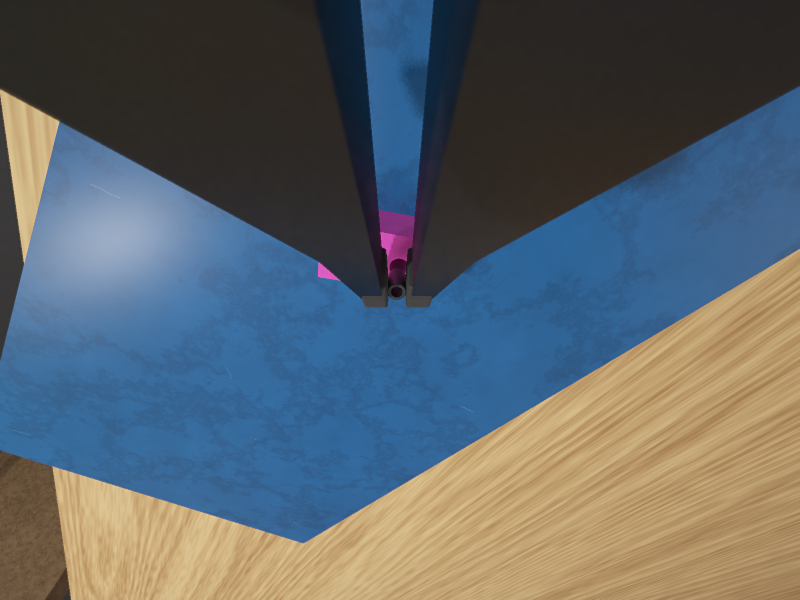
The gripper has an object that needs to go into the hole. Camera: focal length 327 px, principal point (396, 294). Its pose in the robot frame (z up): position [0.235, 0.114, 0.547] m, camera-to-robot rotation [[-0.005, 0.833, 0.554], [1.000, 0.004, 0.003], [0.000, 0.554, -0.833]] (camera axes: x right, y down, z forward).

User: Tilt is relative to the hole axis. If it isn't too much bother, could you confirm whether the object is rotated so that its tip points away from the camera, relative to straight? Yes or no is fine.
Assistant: Yes
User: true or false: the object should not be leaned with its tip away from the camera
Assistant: true
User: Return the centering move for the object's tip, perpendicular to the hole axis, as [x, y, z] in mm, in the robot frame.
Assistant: [1.0, 0.8, 0.0]
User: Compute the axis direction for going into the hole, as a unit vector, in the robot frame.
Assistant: [0.00, 0.00, -1.00]
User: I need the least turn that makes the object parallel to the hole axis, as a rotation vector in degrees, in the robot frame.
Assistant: [-1, 6, 0]
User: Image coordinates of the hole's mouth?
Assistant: (398, 267)
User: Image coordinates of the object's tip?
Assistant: (397, 275)
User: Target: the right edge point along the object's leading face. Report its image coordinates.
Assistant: (405, 275)
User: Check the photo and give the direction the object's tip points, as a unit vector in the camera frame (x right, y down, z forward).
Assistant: [0.01, -0.46, 0.89]
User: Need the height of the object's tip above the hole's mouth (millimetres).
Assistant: 9.1
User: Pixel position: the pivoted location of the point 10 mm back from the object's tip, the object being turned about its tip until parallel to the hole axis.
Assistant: (397, 288)
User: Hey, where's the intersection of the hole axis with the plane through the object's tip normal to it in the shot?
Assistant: (399, 277)
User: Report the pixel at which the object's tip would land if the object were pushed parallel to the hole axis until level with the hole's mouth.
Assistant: (397, 265)
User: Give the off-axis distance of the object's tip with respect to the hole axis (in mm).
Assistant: 1.3
